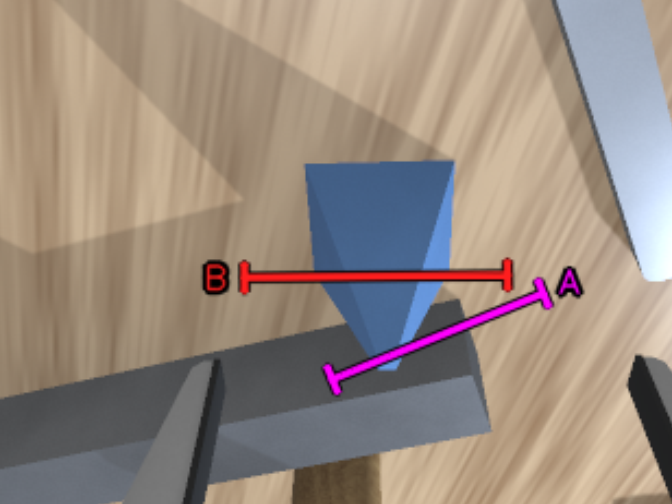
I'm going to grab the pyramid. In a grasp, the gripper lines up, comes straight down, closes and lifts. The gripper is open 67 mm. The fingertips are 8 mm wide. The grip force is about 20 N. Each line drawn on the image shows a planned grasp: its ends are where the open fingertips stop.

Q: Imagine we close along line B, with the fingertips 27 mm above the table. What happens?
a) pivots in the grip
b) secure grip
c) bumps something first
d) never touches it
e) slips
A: b
